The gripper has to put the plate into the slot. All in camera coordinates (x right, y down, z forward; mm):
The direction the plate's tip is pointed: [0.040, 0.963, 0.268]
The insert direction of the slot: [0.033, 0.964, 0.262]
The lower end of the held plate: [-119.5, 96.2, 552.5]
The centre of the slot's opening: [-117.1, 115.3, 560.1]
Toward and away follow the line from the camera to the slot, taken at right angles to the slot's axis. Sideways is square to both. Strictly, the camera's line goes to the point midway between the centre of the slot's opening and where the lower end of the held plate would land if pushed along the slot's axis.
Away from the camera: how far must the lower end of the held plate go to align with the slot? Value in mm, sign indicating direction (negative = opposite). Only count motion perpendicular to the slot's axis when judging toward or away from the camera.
+1.8
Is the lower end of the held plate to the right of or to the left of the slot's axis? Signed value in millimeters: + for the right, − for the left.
-2.3
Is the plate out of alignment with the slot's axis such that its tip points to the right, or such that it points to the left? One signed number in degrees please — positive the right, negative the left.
0
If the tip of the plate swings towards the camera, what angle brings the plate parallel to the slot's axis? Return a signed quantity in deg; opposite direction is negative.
0
